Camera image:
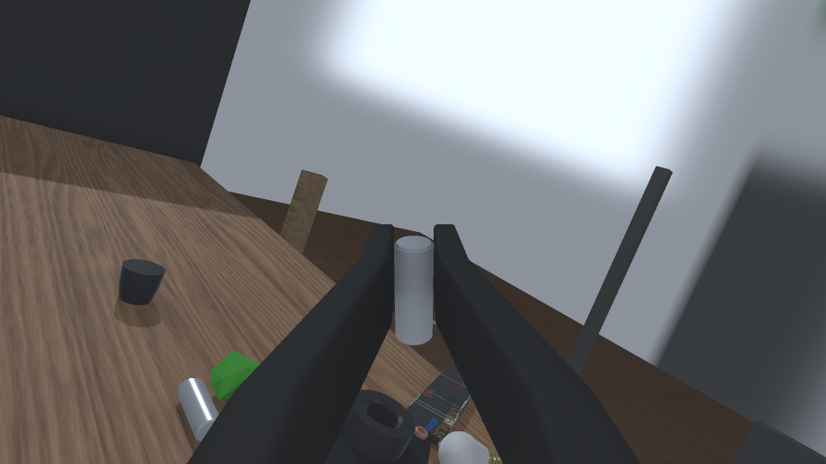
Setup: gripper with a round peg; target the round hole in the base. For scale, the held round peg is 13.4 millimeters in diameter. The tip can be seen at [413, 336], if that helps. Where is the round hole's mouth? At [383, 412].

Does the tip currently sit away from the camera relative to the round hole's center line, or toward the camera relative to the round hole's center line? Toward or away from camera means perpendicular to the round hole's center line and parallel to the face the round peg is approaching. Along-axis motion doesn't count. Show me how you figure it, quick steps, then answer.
Tip at [413, 336], round hole at [383, 412]
Gap along the axis ≈ 32.7 mm
Pushed straight in, it lands at [373, 409]
Its miss has a component of 2.5 px toward the camera
Scale that way ≈ 1.38 px/mm
Offset = 2.5 / 1.38 = 1.8 mm
=> toward
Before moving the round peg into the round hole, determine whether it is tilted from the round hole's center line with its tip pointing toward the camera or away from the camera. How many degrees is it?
away, 18°
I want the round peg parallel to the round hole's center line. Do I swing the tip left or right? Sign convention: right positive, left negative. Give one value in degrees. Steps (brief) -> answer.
Tip at [413, 336]
30 mm back along its center line: [413, 260]
If it were straight, that would be at [452, 264]
The difference has a component of 34.8 px left
At about 2.9 px/mm, that's 34.8 / 2.9 = 12.0 mm
Its tail end leans asin(12.0 / 30) = 24° that way, so its tip points right
=> -24
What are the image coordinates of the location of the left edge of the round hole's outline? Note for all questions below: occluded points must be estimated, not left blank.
[368, 403]
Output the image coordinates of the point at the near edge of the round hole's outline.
[379, 421]
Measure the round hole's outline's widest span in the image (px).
37 px
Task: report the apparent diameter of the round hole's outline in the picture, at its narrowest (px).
19 px
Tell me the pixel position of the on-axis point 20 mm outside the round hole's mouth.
[408, 368]
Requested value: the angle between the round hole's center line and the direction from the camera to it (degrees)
61°
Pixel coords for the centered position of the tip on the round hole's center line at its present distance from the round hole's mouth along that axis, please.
[423, 339]
